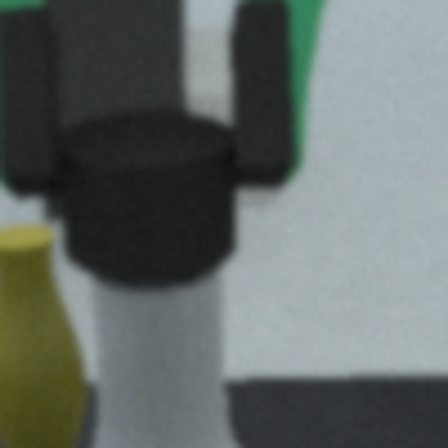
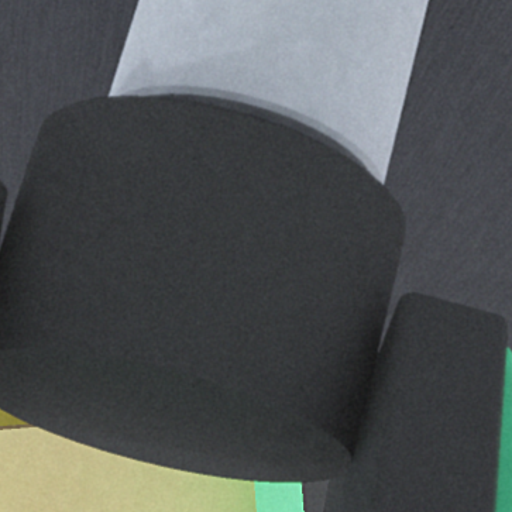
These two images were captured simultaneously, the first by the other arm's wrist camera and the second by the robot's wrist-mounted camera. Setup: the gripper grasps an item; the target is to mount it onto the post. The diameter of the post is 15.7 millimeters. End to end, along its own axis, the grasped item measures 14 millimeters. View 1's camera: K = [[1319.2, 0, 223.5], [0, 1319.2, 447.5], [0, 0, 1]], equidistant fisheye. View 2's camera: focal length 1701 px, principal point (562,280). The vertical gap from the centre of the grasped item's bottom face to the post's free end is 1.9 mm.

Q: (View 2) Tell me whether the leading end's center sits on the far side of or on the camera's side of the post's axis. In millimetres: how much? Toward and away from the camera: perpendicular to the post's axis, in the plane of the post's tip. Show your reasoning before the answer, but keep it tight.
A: View 2: leading end at (225,184), post at (242,161)
View 1: leading end at (150,248), post at (156,264)
Let g be the gap along the axis, d the offset away from view 2's camera, and s the offset to the right in view 2
s ≈ -0.5 mm
In view 2 it looks 1.5 mm out along the axis: 0.92 g + 0.39 d = 1.5
In view 1 it looks 1.9 mm out along the axis: 0.92 g - 0.4 d = 1.9
Solving: g = 1.8 mm, d = -0.5 mm
Answer: camera's side, 0.5 mm
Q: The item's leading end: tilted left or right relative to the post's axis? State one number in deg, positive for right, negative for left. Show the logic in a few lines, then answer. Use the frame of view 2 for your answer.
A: Leading end at (225,184)
10 mm back along its center line: (178,354)
If it were straight, that would be at (178,354)
The difference has a component of 0.0 px right
At about 19.42 px/mm, that's 0.0 / 19.42 = 0.0 mm
Its rear end leans asin(0.0 / 10) = 0° that way
Answer: 0
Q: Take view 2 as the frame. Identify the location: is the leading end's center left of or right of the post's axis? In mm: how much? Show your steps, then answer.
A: Leading end at (225,184), post at (242,161)
Gap along the axis ≈ 1.9 mm
Pushed straight on, it lands at (234,154)
Its miss has a component of 9.8 px left
Scale that way ≈ 18.44 px/mm
Offset = 9.8 / 18.44 = 0.5 mm
Answer: left, 0.5 mm
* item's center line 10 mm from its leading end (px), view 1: (147,167)
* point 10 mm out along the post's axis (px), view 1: (152,184)
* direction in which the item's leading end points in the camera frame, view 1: [0.01, 0.85, 0.53]
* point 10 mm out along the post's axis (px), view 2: (196,327)
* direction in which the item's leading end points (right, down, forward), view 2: [0.18, -0.91, 0.37]
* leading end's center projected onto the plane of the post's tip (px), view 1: (151,262)
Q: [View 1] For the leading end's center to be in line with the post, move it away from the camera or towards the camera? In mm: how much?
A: towards, 0.6 mm
